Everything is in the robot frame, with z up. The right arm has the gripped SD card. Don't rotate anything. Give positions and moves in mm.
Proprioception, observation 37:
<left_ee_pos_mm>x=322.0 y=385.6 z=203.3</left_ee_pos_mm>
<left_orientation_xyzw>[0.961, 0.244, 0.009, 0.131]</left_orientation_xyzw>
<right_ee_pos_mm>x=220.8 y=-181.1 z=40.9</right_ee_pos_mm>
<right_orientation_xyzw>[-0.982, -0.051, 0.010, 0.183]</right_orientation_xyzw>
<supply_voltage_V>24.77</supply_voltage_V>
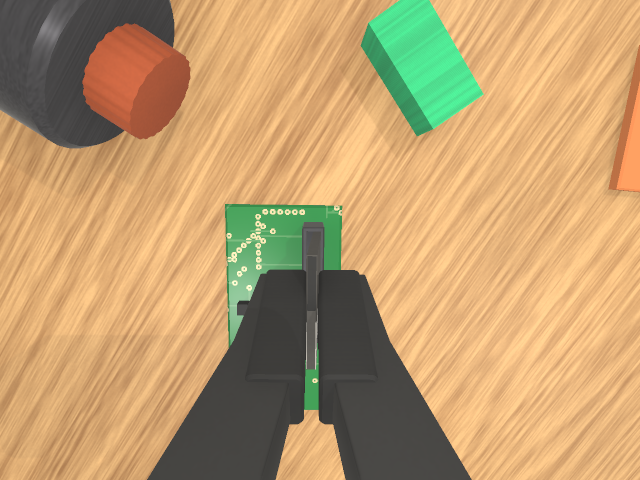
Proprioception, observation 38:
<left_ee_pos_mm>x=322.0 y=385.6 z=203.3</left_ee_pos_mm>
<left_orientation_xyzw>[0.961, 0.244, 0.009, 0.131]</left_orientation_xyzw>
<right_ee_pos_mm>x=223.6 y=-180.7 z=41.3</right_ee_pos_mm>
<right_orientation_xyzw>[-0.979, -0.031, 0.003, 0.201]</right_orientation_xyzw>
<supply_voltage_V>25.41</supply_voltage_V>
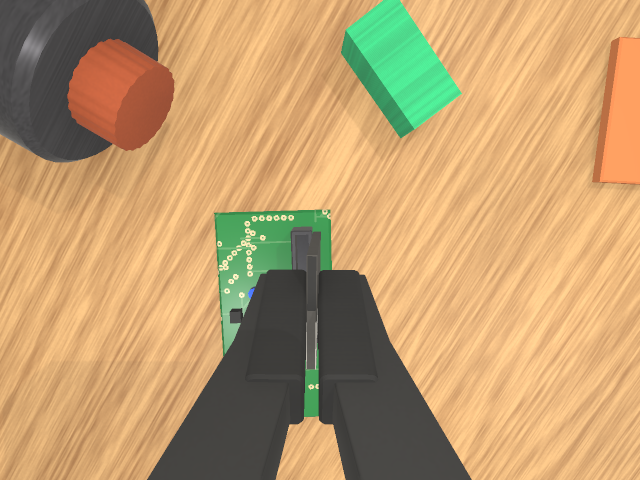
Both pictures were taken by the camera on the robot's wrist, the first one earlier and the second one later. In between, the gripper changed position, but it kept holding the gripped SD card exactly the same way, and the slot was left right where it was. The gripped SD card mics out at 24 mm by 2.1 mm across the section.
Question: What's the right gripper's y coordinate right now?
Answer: -180.7 mm
